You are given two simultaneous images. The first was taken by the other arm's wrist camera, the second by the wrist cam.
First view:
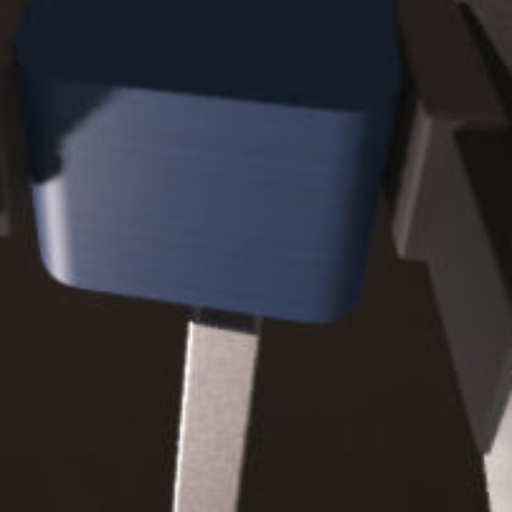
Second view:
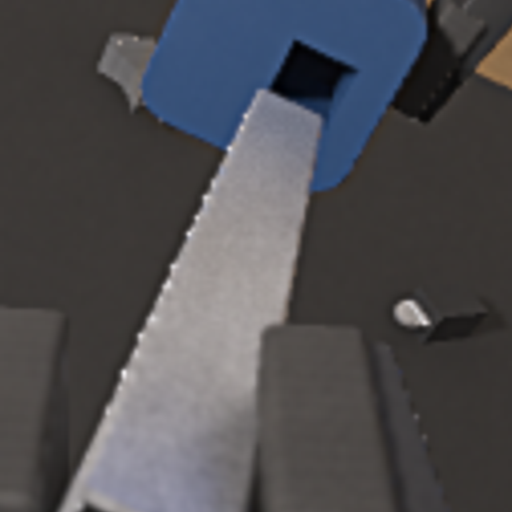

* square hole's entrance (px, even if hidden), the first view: [257, 178]
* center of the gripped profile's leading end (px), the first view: [228, 300]
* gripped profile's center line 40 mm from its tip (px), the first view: [208, 481]
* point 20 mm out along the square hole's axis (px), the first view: [250, 278]
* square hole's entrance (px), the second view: [310, 84]
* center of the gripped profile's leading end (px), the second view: [276, 134]
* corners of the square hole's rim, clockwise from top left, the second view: [295, 38], [359, 70], [326, 129], [263, 98]
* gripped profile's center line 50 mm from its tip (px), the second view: [239, 242]
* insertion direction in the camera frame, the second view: [0.25, -0.41, 0.88]
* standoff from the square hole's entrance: 26 mm
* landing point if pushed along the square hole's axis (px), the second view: [294, 76]
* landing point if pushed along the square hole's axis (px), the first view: [235, 175]
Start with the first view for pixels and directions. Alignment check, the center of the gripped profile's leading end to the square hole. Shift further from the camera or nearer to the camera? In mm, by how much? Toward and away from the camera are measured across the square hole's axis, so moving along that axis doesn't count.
0 mm
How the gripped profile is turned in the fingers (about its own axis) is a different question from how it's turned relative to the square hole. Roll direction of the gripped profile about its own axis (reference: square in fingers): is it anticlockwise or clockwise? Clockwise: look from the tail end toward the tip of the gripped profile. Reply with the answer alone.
clockwise
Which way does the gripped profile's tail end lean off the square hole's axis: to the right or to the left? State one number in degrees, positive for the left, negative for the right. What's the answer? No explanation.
+2.0
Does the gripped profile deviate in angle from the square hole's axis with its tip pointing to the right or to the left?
right
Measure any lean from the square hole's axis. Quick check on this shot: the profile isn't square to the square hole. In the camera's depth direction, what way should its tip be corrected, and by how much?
Toward the camera, 7.9°
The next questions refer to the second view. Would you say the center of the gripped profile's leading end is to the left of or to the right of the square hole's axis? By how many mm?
left, 3 mm
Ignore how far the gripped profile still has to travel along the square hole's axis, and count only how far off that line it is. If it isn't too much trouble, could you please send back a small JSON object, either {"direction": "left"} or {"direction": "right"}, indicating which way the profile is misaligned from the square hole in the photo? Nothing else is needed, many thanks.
{"direction": "left"}
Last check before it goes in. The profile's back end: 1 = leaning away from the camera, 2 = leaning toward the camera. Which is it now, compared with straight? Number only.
2
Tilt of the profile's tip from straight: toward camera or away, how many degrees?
Away, 8.2°
